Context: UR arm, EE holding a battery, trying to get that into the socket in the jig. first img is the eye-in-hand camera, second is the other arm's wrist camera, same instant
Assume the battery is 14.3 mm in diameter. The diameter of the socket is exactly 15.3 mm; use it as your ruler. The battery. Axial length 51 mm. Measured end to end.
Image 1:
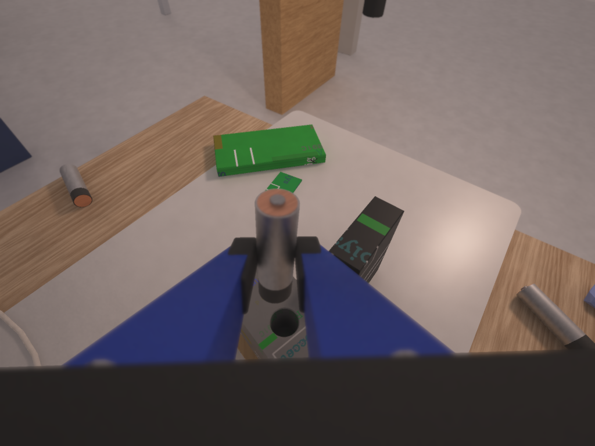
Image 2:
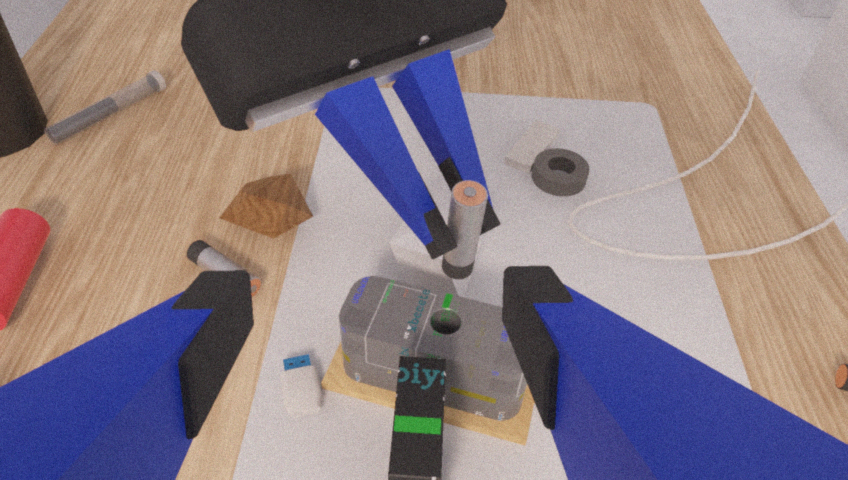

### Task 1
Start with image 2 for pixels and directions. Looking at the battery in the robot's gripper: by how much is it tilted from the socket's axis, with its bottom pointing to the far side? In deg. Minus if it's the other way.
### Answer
+6
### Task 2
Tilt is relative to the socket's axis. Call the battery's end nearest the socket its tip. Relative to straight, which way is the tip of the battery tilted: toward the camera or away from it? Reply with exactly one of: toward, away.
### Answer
away
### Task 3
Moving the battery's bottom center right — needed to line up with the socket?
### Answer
no
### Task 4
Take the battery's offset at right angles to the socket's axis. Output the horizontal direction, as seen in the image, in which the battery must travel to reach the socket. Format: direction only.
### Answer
left
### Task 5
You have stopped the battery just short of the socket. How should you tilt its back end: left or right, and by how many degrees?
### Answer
Left, 2°
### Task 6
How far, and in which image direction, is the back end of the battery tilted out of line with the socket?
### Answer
2° to the right
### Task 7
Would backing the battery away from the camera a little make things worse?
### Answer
Yes
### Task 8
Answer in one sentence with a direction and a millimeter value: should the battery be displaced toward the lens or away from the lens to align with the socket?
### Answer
It should be displaced 2.2 mm toward the lens.
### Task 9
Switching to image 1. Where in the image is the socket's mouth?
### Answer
x=284, y=322
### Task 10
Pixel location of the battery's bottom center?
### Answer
x=275, y=289
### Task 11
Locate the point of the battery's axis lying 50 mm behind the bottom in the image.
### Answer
x=277, y=201
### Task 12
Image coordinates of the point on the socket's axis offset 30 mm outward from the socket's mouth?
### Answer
x=283, y=297
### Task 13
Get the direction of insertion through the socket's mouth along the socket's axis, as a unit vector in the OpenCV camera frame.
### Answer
[-0.02, 0.63, 0.78]
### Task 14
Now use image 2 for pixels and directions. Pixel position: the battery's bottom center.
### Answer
x=457, y=267
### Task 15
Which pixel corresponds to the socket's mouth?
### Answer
x=445, y=321
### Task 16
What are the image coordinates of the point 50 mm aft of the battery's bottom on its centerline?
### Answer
x=469, y=193
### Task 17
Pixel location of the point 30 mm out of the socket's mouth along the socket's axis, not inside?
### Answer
x=449, y=281
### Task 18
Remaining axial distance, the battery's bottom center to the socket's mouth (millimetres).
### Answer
37.7 mm
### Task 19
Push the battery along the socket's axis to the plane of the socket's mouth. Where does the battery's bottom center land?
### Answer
x=451, y=318
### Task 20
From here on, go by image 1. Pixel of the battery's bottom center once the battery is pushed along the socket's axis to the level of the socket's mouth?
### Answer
x=277, y=321
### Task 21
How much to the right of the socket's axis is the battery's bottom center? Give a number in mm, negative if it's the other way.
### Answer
-3.6
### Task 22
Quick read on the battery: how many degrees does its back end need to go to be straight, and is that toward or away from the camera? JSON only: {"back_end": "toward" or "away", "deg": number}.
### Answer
{"back_end": "toward", "deg": 6}
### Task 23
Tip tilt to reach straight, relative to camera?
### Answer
6° away from the camera.
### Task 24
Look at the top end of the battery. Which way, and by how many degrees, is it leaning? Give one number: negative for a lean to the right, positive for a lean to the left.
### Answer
-3°
